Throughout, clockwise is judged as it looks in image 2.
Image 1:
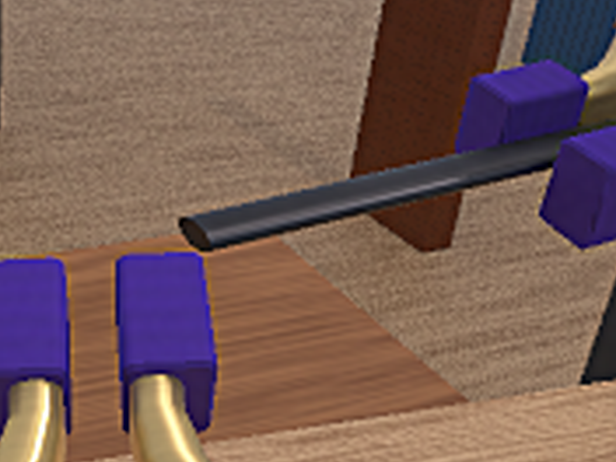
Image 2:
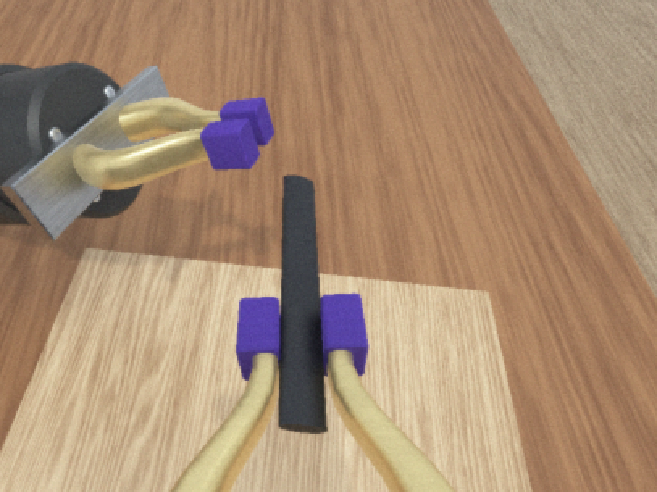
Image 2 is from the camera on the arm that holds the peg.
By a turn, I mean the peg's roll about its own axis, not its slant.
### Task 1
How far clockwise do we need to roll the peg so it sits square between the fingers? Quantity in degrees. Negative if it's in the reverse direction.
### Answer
-19
